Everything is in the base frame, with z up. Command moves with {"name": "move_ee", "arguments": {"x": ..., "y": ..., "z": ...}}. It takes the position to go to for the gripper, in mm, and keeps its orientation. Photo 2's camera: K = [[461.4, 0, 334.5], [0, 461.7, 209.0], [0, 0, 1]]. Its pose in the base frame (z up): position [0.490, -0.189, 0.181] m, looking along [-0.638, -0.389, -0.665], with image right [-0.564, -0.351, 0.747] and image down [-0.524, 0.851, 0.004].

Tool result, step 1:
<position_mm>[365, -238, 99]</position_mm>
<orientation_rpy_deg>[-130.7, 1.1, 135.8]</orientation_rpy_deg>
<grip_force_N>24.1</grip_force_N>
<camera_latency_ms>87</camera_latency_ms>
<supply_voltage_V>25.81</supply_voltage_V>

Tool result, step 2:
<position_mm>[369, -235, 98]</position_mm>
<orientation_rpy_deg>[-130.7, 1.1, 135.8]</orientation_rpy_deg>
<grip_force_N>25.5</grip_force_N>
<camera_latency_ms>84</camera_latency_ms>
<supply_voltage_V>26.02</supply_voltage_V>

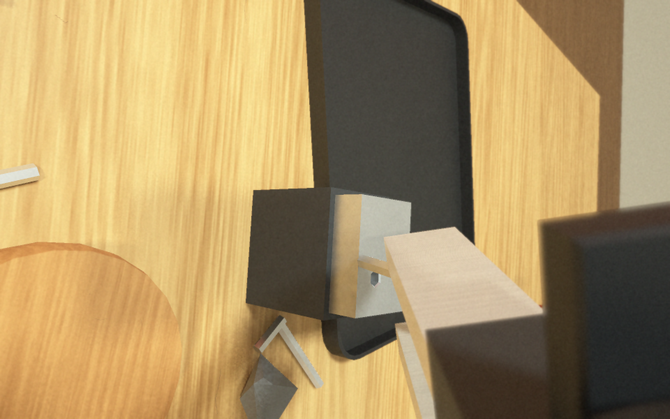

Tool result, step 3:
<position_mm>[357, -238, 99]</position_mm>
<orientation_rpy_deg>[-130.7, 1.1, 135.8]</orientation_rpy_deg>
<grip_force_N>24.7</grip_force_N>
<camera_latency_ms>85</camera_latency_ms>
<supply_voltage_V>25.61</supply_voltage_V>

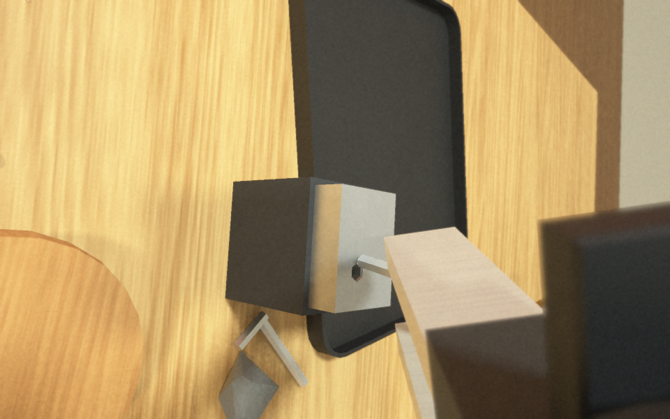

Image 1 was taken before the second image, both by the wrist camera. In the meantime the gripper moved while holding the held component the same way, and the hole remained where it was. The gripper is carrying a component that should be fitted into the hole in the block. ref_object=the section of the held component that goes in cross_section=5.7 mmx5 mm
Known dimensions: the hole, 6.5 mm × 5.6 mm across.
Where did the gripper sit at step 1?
[365, -238, 99]
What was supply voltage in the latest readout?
25.61 V
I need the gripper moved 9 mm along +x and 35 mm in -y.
{"name": "move_ee", "arguments": {"x": 366, "y": -273, "z": 99}}
